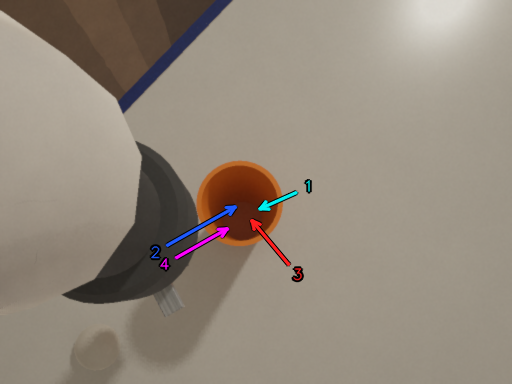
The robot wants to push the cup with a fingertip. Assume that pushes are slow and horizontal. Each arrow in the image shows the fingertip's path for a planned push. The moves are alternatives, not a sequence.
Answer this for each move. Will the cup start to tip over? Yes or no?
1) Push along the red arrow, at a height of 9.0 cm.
Yes
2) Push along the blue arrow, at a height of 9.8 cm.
Yes
